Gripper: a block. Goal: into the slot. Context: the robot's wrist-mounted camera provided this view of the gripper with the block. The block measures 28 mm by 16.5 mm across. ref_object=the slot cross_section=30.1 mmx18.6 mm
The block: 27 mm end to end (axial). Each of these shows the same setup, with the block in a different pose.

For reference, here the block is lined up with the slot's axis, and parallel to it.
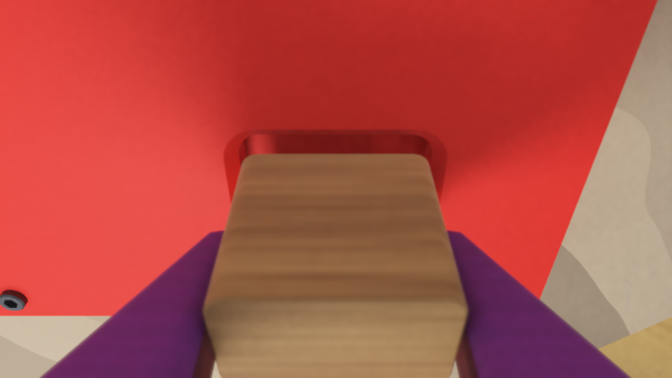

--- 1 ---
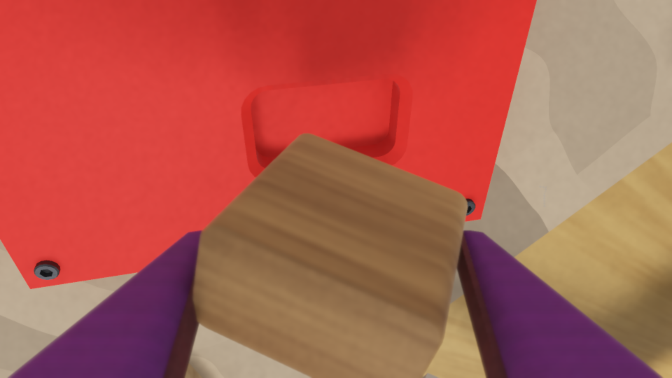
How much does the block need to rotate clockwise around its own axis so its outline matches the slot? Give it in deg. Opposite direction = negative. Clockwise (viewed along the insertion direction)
-15

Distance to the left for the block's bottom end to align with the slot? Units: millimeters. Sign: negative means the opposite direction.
+1.3

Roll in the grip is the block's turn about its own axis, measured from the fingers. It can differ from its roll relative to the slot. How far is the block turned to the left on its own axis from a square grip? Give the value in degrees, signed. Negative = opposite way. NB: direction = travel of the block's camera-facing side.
-15
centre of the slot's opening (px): (329, 131)
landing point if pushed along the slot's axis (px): (332, 121)
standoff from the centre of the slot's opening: 26.4 mm

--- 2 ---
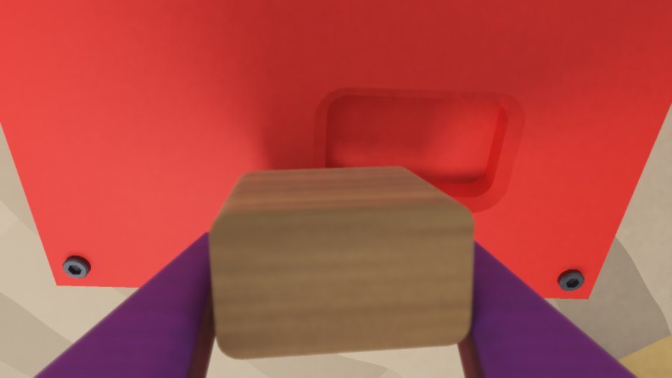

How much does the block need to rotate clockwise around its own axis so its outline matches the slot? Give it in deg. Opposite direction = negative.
+2

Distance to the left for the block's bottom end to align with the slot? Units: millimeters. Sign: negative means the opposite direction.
-15.9

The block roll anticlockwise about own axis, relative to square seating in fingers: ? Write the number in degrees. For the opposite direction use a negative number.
+1
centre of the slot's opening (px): (415, 154)
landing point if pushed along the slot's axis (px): (326, 192)
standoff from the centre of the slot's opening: 8.1 mm

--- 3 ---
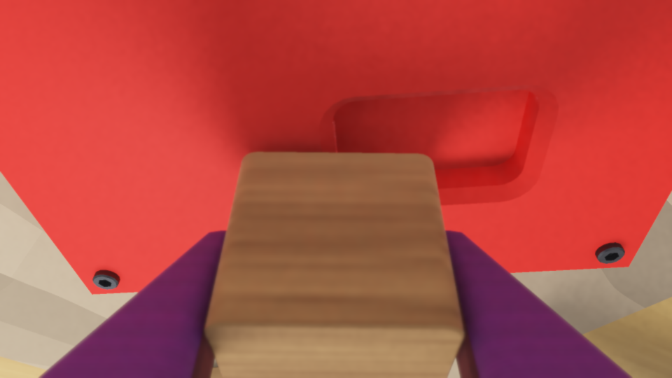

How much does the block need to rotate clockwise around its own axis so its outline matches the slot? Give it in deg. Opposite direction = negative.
-4

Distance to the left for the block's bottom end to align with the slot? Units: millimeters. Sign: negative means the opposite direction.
-15.5

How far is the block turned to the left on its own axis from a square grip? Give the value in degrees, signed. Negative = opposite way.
0
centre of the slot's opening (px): (434, 154)
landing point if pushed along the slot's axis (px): (336, 179)
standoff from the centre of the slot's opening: 2.8 mm

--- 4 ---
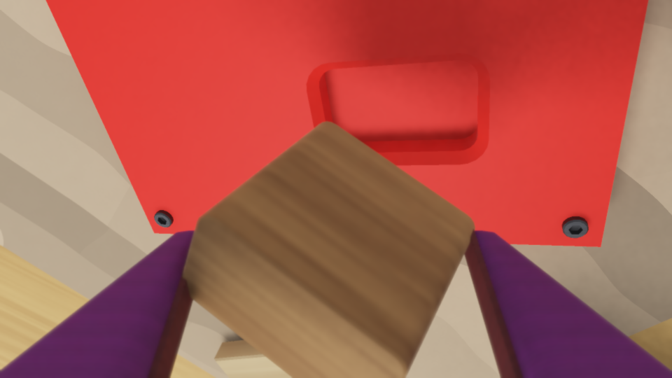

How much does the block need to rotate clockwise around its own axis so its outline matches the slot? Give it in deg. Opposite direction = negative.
-32

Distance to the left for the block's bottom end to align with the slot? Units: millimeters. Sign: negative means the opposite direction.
+0.9

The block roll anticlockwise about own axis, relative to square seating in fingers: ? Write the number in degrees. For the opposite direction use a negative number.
-24
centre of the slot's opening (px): (396, 115)
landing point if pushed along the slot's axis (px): (397, 130)
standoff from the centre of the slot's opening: 24.3 mm

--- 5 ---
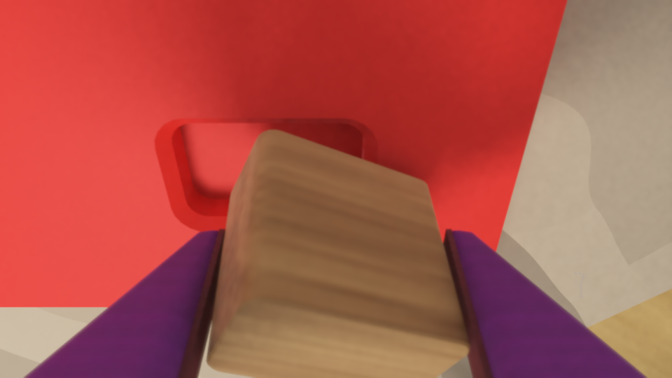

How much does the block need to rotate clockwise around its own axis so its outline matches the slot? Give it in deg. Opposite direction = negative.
-26

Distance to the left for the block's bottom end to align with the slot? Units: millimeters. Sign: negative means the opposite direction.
+9.6

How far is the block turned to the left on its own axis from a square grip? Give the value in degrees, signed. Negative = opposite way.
-26
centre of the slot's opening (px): (269, 180)
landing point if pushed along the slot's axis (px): (330, 181)
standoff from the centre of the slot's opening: 2.9 mm
